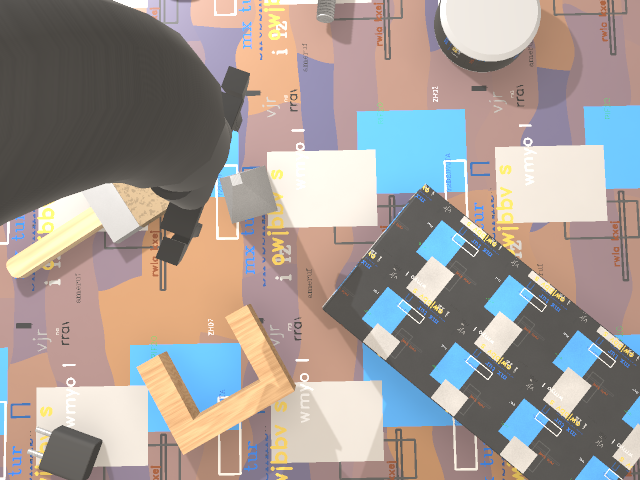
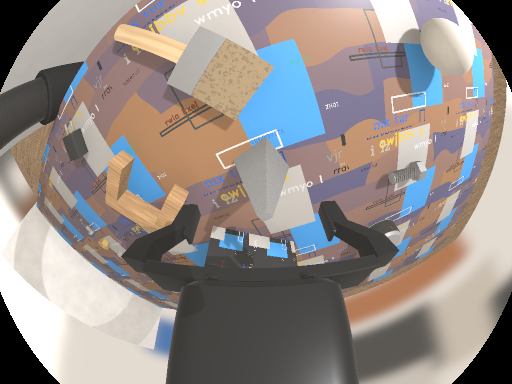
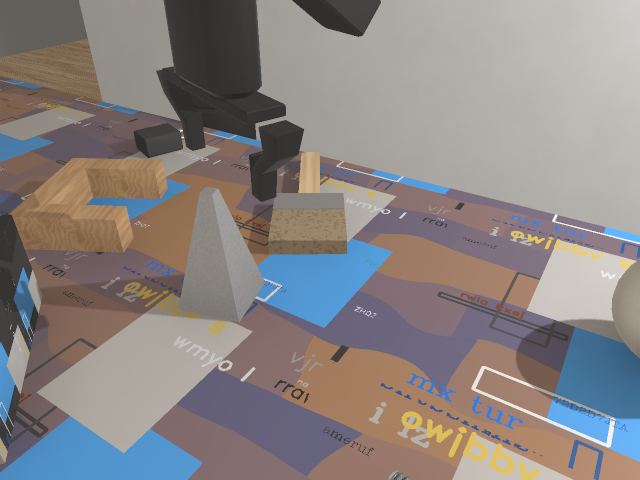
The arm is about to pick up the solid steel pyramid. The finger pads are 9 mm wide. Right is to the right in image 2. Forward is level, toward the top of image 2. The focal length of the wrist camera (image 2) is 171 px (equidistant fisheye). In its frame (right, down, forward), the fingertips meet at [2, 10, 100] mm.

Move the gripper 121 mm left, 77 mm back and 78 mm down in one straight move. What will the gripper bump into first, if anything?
The solid steel pyramid

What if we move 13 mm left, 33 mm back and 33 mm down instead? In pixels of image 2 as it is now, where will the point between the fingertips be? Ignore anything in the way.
[242, 211]

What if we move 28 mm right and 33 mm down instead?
[295, 178]
